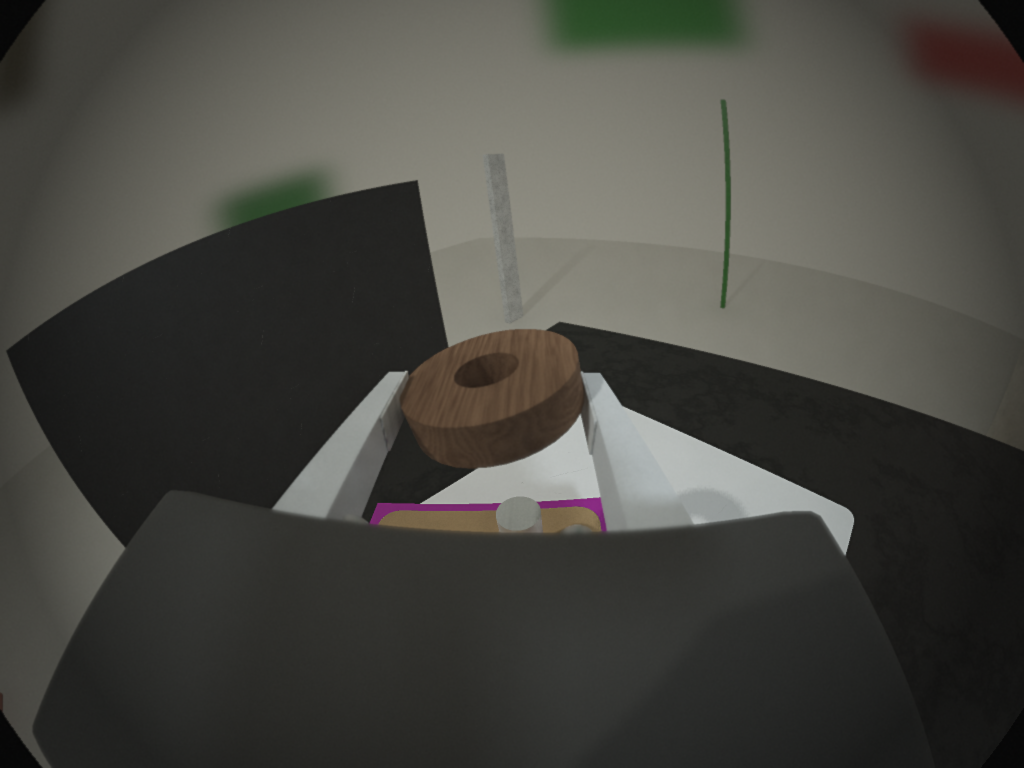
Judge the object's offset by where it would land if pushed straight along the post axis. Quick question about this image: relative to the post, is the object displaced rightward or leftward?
It's displaced leftward.

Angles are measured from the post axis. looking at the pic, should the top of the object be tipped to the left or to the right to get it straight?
right

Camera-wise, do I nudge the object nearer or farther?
farther

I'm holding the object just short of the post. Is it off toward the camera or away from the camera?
It's off toward the camera.
